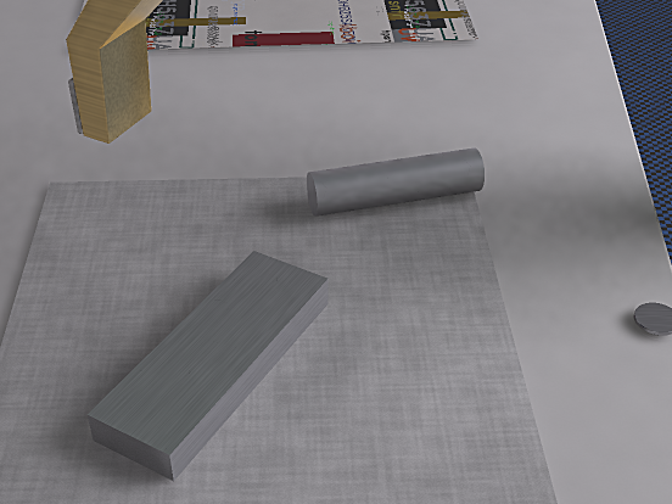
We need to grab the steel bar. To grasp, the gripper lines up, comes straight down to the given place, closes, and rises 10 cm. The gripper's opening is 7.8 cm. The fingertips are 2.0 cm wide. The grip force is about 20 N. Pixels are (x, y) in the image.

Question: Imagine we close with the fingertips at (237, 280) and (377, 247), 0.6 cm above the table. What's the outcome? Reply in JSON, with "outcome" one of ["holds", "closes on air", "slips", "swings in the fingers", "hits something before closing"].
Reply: {"outcome": "hits something before closing"}
